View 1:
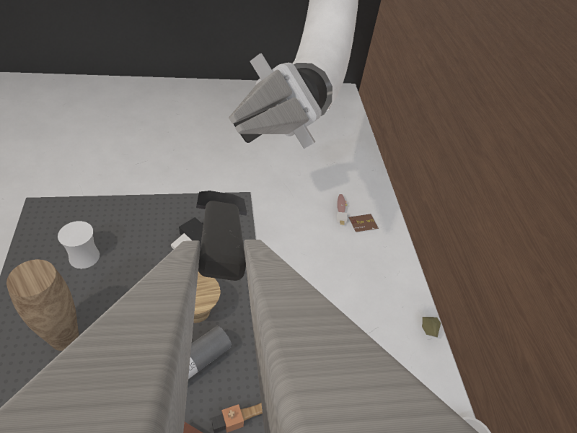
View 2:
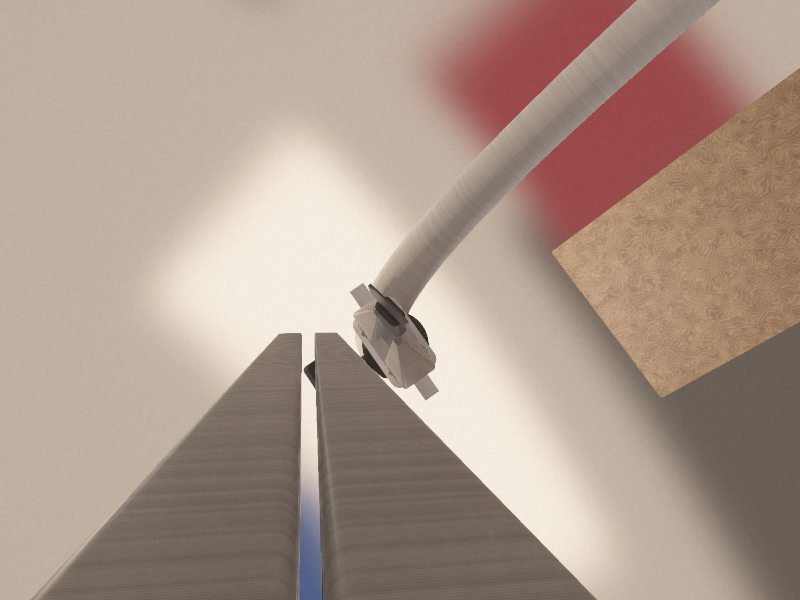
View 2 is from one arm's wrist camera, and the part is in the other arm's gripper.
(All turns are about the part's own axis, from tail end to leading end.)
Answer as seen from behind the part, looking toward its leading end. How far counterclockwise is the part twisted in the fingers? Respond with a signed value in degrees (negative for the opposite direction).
-10

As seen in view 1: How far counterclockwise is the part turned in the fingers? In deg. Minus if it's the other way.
-10

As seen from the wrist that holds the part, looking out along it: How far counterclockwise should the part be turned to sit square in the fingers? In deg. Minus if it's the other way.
10

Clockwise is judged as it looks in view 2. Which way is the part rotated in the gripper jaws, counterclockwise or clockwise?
Counterclockwise

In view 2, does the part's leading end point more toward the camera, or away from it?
Toward
